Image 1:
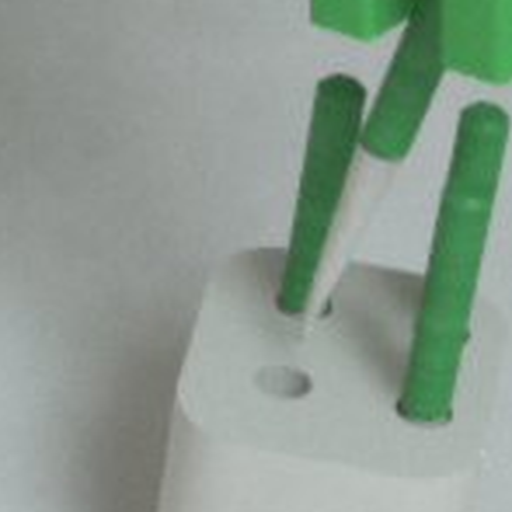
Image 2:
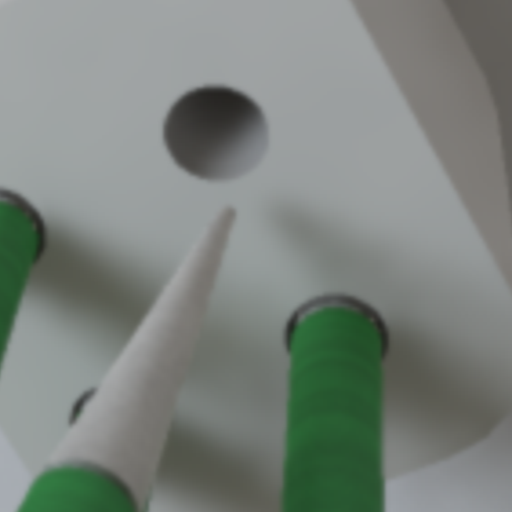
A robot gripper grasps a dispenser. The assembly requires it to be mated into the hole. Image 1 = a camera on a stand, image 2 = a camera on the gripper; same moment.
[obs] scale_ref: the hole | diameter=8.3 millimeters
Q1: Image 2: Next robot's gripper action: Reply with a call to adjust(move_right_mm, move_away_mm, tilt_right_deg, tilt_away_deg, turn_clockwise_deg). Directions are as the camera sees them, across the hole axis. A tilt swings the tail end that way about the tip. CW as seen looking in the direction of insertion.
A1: adjust(-1.7, -4.2, 10, -5, 0)
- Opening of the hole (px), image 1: (282, 381)
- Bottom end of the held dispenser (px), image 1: (299, 339)
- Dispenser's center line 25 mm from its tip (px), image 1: (358, 203)
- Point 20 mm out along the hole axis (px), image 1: (303, 264)
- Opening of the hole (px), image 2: (216, 133)
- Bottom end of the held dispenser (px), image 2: (227, 213)
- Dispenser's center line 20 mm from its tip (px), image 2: (154, 364)
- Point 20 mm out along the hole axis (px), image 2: (196, 263)
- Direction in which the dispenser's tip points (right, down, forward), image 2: [0.35, -0.42, 0.84]
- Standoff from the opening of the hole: 5 mm
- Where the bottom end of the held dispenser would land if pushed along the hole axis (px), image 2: (231, 184)
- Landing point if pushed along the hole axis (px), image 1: (294, 366)
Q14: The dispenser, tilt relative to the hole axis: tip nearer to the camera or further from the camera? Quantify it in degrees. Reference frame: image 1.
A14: 3° further
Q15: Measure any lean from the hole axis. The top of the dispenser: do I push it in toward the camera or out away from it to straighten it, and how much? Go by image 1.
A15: Out away from the camera, 3 degrees
